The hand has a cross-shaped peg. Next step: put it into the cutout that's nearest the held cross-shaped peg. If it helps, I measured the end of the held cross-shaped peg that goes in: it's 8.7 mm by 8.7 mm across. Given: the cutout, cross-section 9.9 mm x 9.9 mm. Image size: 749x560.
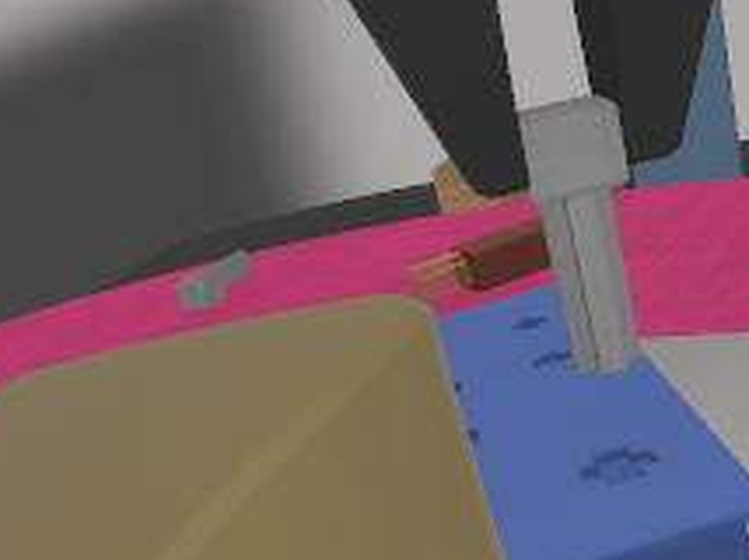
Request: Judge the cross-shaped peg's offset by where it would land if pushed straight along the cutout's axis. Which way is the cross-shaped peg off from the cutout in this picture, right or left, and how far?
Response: Right, 1.4 mm
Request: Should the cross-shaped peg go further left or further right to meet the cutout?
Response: left
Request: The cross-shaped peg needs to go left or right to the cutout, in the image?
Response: Left
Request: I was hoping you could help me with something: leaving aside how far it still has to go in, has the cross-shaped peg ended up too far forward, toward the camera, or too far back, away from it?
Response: back
